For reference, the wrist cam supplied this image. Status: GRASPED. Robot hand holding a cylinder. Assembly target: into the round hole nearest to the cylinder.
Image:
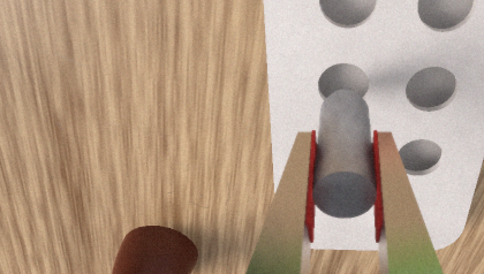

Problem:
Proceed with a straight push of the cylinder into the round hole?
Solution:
Yes. It's lined up and straight, so guide it straight in.
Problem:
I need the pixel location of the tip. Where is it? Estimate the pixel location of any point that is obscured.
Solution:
(344, 97)
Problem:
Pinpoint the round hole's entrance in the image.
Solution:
(343, 86)
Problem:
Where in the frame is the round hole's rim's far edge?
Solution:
(344, 108)
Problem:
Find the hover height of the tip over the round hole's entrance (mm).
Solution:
6.5 mm
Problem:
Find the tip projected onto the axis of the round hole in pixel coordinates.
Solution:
(343, 96)
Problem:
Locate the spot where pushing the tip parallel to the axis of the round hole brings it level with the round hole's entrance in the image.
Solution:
(344, 86)
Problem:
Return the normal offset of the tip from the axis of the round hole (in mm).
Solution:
0.2 mm
